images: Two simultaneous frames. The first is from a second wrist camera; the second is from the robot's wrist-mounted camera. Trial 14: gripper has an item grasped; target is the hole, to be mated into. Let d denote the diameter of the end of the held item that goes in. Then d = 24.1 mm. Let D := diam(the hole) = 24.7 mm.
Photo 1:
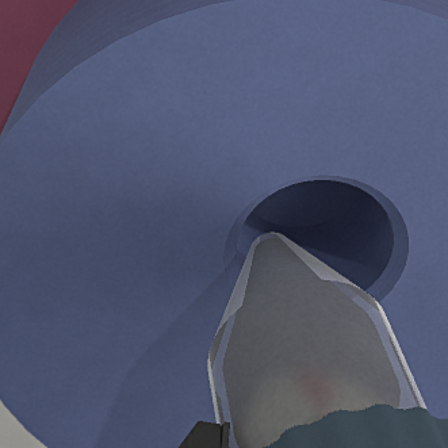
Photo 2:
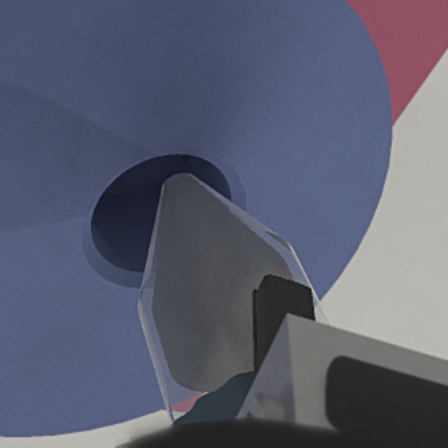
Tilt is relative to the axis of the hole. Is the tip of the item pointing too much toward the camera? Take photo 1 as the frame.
Yes
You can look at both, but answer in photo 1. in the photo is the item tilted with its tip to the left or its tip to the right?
left
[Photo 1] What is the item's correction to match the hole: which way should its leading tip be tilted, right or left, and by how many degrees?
Right, 6.6 degrees
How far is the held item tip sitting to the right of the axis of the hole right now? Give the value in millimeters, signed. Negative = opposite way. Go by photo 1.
-7.0
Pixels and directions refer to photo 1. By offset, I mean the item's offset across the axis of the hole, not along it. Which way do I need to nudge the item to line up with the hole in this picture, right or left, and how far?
Right, 7.0 mm
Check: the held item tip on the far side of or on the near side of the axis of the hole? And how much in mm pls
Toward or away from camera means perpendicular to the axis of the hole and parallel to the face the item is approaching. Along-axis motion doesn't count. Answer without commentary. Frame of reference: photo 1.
3.1 mm to the near side
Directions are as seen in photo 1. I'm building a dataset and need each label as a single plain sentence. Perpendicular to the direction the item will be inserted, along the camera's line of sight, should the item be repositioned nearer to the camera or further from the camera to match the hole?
It should be repositioned further from the camera.
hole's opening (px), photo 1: (317, 255)
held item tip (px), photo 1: (269, 248)
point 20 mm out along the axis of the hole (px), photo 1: (334, 346)
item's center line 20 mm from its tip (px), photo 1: (298, 343)
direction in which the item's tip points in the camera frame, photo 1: [-0.25, -0.48, 0.84]
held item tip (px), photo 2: (179, 186)
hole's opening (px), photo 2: (166, 222)
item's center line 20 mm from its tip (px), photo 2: (216, 280)
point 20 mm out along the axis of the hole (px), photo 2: (206, 304)
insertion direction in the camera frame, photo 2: [-0.36, -0.51, 0.78]
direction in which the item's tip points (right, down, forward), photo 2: [-0.32, -0.61, 0.72]
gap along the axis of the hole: 0.5 mm
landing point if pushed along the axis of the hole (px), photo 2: (178, 184)
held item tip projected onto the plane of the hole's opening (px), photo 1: (269, 246)
